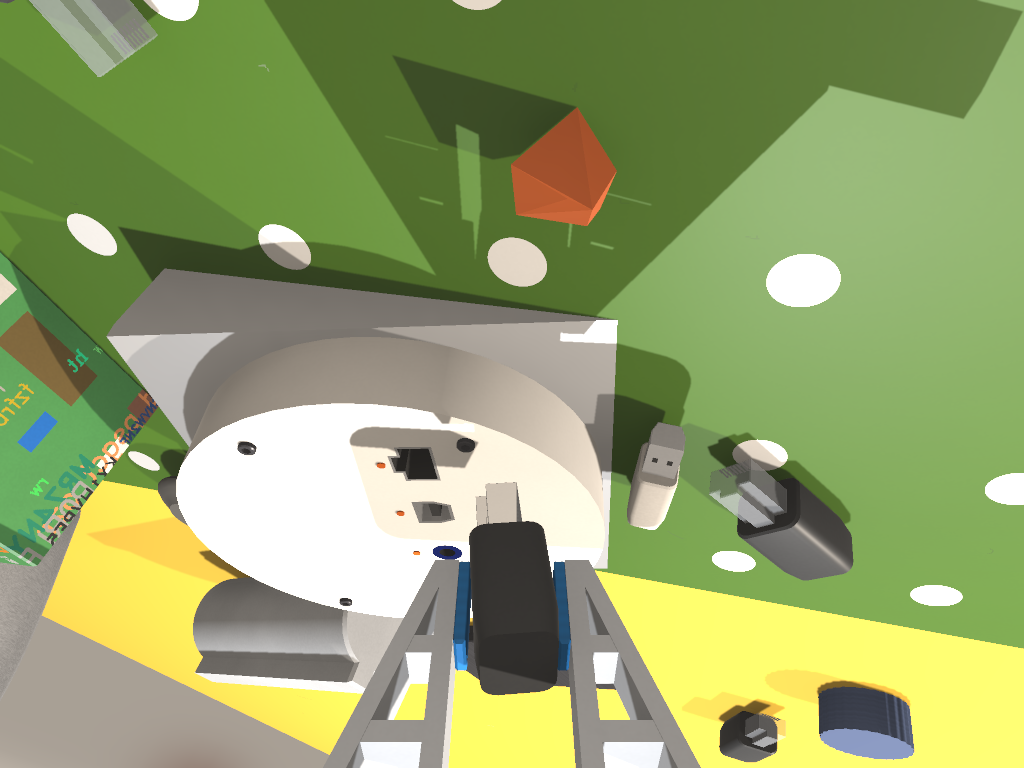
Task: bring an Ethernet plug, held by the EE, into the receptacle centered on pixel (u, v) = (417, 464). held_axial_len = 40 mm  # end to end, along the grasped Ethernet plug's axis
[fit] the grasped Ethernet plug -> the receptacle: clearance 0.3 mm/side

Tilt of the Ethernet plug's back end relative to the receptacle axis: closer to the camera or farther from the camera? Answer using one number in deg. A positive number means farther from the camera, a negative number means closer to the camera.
-18
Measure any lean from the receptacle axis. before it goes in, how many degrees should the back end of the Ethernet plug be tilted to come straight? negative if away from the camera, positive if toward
-18°
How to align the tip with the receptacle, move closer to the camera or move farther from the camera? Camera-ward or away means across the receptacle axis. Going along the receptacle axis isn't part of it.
farther
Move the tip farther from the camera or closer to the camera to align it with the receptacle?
farther
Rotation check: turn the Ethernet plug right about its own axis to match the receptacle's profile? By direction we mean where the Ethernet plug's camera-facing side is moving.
no
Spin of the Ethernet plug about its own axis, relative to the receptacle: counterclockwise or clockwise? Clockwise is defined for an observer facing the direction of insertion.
clockwise
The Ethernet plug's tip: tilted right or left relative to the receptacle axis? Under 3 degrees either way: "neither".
left
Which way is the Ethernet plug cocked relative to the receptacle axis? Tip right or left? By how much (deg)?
left, 5 degrees
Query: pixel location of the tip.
(501,503)
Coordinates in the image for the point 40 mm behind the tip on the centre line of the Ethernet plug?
(518,663)
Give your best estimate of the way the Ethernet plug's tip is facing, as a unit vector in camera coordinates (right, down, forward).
[-0.09, -0.52, 0.85]
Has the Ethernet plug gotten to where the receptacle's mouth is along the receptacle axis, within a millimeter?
no
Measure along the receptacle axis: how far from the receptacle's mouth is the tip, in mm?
10.1 mm
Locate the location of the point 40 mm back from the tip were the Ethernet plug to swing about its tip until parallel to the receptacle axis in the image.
(488,698)
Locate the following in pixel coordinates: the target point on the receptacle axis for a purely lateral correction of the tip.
(411,502)
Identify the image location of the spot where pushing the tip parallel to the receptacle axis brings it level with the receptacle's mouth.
(503,464)
